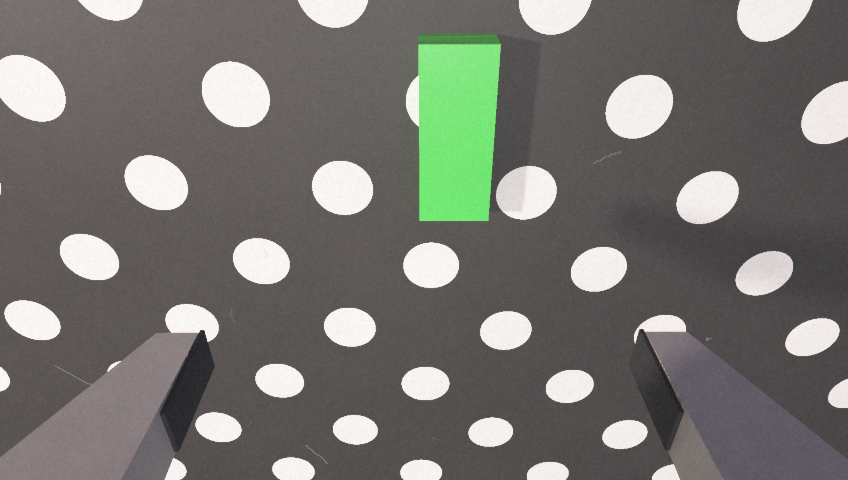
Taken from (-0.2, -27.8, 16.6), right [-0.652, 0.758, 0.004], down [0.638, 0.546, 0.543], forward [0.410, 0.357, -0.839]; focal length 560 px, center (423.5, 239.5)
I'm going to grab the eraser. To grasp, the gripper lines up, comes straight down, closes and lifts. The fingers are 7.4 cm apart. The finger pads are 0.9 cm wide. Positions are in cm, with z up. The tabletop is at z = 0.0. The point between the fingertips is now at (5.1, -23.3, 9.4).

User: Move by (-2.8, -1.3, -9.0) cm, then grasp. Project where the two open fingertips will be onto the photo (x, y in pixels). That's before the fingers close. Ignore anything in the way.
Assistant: (320, 44) and (584, 44)

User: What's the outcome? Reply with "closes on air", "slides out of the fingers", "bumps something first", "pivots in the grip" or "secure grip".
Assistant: secure grip
